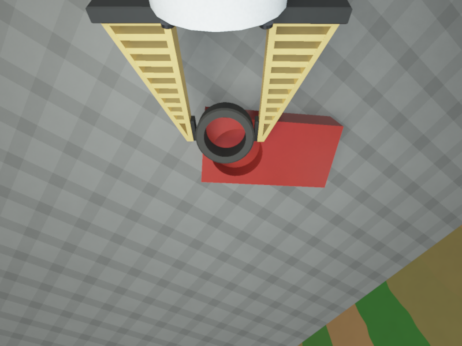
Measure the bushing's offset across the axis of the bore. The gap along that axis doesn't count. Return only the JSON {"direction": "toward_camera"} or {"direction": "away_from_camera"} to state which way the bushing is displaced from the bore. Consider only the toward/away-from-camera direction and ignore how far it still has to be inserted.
{"direction": "toward_camera"}
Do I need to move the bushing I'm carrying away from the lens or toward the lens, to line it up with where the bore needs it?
I need to move it away from the lens.
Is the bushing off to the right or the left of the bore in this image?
The left
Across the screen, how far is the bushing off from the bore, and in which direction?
4.7 mm to the left
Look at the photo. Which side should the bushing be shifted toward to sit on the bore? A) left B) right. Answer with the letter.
B
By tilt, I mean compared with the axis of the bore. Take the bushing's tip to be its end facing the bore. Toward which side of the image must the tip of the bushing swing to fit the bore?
Left
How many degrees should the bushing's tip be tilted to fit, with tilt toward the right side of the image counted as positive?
-5.0°
